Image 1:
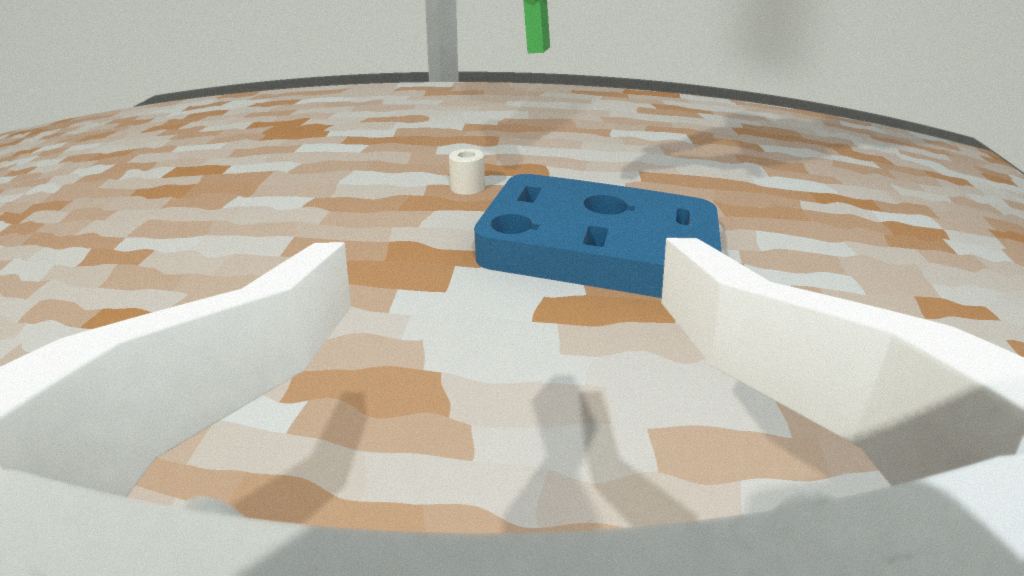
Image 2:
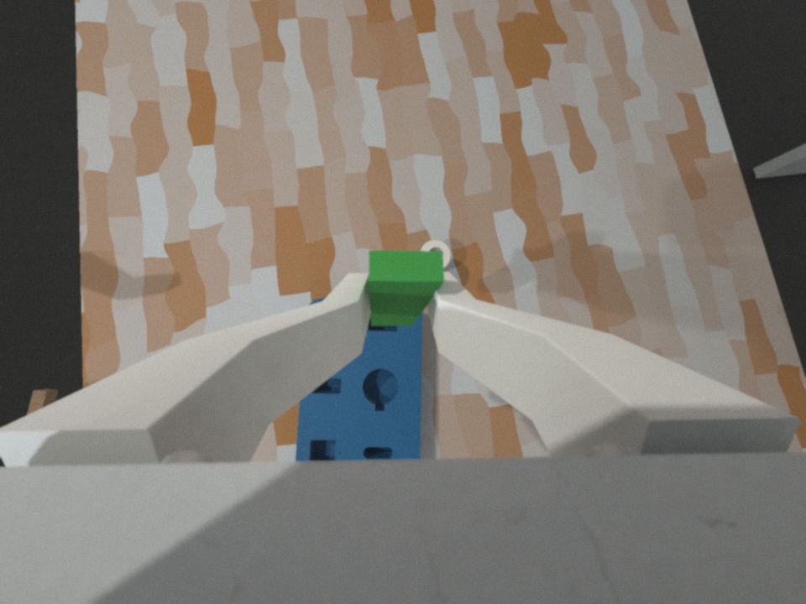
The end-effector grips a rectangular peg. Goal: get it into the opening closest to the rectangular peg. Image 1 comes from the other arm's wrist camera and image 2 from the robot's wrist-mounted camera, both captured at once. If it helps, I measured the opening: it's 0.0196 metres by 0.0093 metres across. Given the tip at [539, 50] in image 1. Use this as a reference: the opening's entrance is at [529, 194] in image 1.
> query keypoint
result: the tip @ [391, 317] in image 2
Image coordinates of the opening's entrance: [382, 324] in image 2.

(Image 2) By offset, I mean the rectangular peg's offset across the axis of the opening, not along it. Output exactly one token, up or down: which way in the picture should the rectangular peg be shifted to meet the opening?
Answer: up
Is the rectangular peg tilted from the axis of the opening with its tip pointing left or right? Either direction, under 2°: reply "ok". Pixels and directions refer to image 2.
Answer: ok
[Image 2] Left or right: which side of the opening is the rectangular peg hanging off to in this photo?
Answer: right
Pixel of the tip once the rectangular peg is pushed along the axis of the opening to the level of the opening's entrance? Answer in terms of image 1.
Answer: [535, 193]
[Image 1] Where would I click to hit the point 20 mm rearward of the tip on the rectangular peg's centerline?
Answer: [536, 10]
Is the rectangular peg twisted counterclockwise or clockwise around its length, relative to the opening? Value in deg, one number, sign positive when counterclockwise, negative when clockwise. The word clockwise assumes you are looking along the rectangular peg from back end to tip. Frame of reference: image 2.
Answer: 2.2
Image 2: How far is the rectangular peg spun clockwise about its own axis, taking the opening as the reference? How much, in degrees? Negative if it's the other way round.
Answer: -2.2
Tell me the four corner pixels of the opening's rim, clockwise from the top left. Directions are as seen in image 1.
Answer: [526, 185], [542, 188], [533, 202], [516, 200]
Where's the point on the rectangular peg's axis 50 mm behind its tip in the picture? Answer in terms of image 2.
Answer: [401, 284]
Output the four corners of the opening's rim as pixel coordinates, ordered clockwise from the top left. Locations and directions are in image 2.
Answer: [368, 316], [397, 317], [396, 331], [368, 330]
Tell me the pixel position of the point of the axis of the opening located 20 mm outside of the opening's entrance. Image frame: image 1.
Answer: [530, 159]
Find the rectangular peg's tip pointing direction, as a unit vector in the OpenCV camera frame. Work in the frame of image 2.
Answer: [-0.09, 0.23, 0.97]
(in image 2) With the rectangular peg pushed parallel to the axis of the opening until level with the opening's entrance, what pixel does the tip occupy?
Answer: [385, 328]
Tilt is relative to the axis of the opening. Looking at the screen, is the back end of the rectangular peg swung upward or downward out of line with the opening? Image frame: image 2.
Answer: upward
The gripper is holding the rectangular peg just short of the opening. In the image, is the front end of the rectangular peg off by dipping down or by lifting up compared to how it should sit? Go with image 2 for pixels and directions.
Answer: down
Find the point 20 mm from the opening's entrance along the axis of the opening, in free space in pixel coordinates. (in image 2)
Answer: [383, 321]
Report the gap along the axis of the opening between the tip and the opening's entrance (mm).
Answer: 78 mm
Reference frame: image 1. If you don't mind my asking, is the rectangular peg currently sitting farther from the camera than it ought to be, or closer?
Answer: farther
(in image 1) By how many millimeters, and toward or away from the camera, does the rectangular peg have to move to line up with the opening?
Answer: 2 mm toward the camera.
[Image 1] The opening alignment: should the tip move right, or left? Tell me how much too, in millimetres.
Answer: left, 3 mm
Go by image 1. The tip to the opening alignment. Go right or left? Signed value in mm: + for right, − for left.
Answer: -3
